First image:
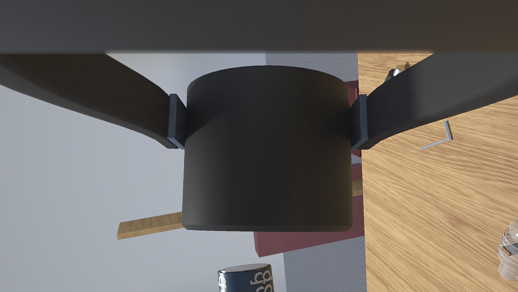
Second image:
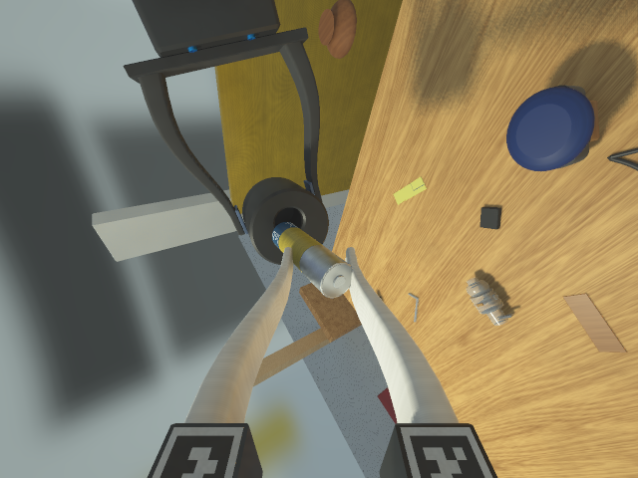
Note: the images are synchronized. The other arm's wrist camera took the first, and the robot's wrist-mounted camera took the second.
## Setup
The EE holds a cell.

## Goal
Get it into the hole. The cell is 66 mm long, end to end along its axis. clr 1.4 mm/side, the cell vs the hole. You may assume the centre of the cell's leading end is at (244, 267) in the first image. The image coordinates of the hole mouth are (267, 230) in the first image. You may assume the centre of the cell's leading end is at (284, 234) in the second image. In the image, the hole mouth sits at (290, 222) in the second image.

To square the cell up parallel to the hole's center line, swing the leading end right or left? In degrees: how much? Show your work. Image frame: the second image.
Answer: Leading end at (284, 234)
50 mm back along its center line: (321, 266)
If it were straight, that would be at (310, 271)
The difference has a component of 12.0 px right
At about 1.9 px/mm, that's 12.0 / 1.9 = 6.3 mm
Its rear end leans asin(6.3 / 50) = 7° that way, so its leading end points left
So: right, 7°
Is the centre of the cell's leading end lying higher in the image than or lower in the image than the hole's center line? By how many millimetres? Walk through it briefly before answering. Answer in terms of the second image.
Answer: Leading end at (284, 234), hole at (290, 222)
Gap along the axis ≈ 12.3 mm
Pushed straight in, it lands at (280, 228)
Its miss has a component of 4.9 px toward the bottom of the picture
Scale that way ≈ 1.31 px/mm
Offset = 4.9 / 1.31 = 3.7 mm
So: lower, 3.7 mm
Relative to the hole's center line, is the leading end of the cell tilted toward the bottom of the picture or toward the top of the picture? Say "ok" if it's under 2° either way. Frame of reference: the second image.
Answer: ok
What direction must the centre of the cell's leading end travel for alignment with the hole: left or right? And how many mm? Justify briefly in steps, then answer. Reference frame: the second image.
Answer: Leading end at (284, 234), hole at (290, 222)
Gap along the axis ≈ 12.3 mm
Pushed straight in, it lands at (280, 228)
Its miss has a component of 9.9 px left
Scale that way ≈ 1.38 px/mm
Offset = 9.9 / 1.38 = 7.2 mm
So: right, 7.2 mm
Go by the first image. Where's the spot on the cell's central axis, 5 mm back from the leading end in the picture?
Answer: (245, 282)
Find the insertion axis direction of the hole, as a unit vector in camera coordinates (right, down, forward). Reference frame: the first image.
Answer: [0.01, -0.98, 0.18]
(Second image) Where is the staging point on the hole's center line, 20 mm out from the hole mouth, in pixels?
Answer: (298, 232)
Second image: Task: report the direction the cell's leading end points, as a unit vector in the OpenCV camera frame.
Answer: [-0.48, -0.35, 0.80]
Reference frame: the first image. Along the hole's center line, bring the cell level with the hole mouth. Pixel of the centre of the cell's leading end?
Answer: (244, 230)
